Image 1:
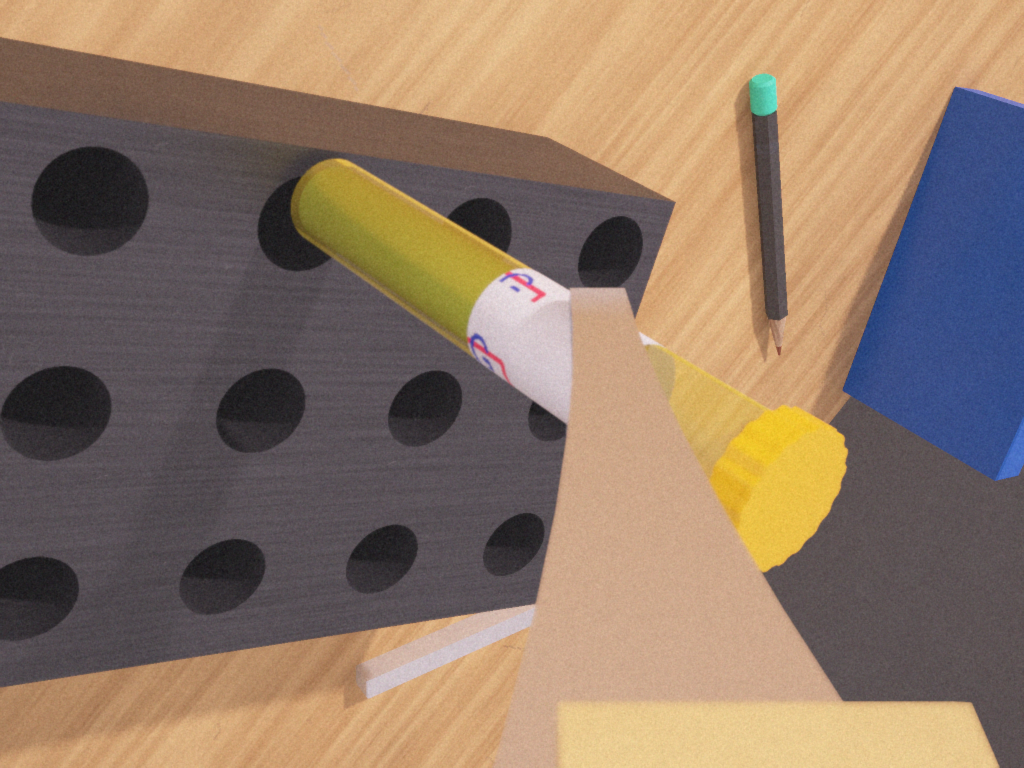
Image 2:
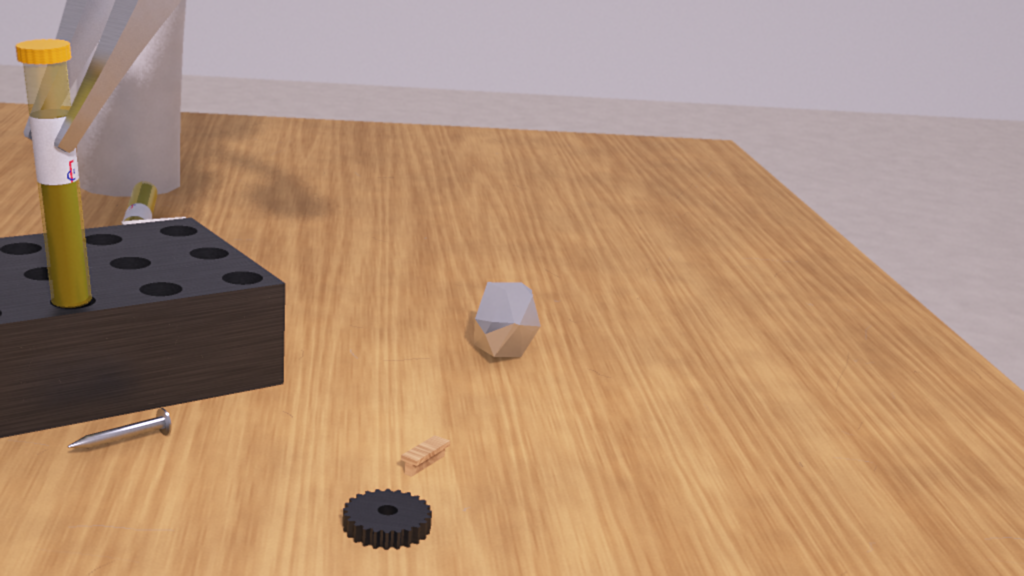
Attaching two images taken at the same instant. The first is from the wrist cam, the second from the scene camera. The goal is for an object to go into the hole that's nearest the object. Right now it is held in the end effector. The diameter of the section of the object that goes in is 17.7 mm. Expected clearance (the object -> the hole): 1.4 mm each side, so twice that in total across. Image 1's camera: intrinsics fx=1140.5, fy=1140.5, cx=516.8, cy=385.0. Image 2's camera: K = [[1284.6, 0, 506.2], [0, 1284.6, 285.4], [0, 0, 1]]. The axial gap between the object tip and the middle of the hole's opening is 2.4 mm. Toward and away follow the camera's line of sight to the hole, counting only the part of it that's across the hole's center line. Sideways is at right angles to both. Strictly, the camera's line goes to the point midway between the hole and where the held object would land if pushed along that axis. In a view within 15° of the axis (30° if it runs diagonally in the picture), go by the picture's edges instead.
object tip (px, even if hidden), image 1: (327, 200)
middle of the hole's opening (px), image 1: (305, 224)
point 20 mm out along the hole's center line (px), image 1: (351, 260)
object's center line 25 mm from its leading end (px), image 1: (396, 244)
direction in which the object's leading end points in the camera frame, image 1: [-0.62, -0.44, 0.65]
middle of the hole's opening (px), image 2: (73, 301)
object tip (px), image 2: (71, 301)
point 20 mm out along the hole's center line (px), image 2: (71, 260)
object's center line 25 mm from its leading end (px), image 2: (66, 250)
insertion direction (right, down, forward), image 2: [-0.07, 0.94, 0.33]
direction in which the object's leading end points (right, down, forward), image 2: [-0.02, 0.93, 0.38]
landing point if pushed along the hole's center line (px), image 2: (72, 306)
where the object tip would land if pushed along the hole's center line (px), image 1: (322, 196)
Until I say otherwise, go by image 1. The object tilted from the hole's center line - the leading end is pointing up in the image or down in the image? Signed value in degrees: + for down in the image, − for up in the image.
2
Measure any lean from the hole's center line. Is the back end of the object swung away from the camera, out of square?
Yes
